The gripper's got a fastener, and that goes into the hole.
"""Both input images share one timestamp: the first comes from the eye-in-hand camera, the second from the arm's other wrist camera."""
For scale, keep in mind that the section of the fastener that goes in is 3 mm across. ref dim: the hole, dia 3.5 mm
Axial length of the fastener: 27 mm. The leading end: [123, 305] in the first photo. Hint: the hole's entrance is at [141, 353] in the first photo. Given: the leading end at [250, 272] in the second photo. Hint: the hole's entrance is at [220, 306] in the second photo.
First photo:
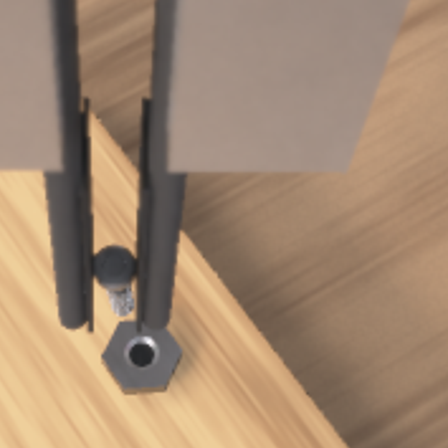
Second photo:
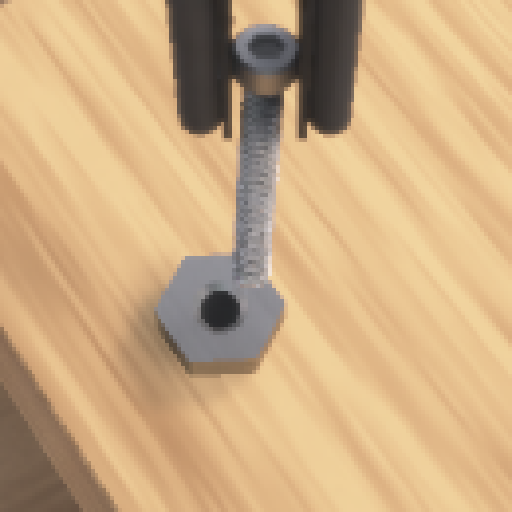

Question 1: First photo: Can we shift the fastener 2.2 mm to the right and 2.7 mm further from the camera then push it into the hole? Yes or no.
No. That move goes the wrong way. Tilt the fastener's rear end 10° further from the camera, pivoting on its leading end. Shift the fastener 2.2 mm to the right and 2.7 mm nearer to the camera. Then guide it straight in.
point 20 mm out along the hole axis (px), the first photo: [140, 307]
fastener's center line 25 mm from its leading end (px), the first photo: [114, 269]
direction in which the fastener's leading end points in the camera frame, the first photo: [0.04, 0.19, 0.98]
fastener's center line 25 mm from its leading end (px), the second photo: [265, 64]
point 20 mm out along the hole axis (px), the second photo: [222, 201]
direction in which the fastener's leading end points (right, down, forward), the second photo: [-0.05, 0.66, 0.75]
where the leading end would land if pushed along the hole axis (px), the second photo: [247, 336]
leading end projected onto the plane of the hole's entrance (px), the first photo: [125, 335]
